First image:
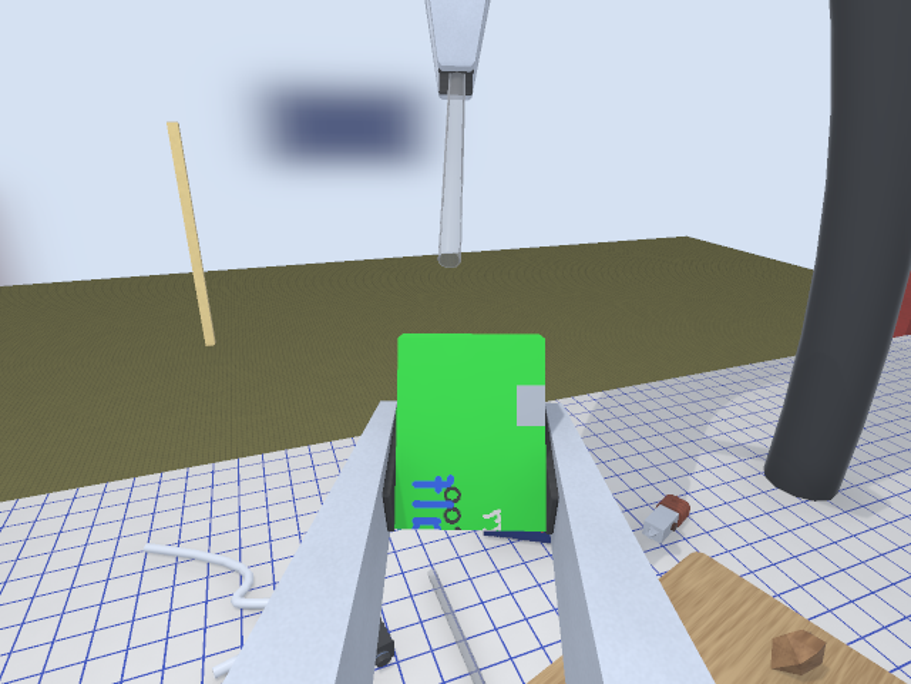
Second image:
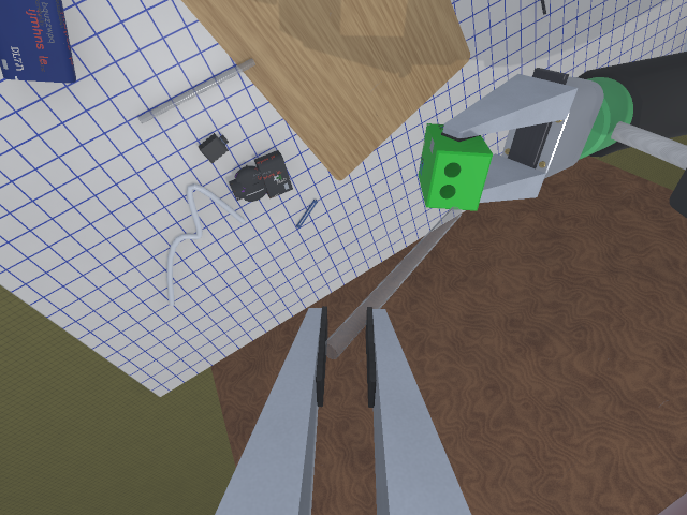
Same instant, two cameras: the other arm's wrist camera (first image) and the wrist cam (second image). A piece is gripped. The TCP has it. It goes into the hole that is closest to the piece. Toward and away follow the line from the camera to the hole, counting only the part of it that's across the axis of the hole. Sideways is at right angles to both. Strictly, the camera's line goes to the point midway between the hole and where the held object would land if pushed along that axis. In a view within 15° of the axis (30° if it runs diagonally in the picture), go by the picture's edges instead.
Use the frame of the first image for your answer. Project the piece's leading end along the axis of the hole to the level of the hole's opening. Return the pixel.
(448, 340)
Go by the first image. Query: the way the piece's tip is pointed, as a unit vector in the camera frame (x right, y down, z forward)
[-0.02, 0.81, -0.58]
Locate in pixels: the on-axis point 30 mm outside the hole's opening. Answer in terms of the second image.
(456, 218)
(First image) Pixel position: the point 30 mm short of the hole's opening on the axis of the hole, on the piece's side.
(451, 236)
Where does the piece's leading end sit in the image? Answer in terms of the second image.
(455, 212)
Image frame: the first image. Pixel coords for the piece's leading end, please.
(449, 260)
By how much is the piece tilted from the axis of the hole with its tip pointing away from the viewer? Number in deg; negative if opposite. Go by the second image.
16
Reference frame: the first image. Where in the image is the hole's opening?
(450, 340)
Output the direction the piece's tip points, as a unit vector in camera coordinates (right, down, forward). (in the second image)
[0.55, -0.47, 0.69]
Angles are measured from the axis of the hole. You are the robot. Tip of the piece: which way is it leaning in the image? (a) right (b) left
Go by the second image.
a
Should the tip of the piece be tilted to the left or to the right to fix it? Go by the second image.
The tip should be tilted to the left.
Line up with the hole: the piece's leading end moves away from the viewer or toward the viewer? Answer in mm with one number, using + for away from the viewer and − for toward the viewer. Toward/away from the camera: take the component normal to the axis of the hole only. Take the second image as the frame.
-0.6
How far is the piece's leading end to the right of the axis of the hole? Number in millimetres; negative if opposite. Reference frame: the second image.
0.4
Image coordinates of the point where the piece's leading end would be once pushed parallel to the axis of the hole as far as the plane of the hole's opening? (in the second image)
(448, 192)
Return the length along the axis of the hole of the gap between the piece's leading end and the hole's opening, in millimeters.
23.0
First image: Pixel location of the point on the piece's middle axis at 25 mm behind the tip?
(451, 202)
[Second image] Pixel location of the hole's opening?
(447, 191)
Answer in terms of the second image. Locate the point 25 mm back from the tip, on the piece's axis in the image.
(437, 232)
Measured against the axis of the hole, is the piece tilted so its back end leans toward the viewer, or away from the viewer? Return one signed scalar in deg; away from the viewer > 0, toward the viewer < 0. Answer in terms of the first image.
31
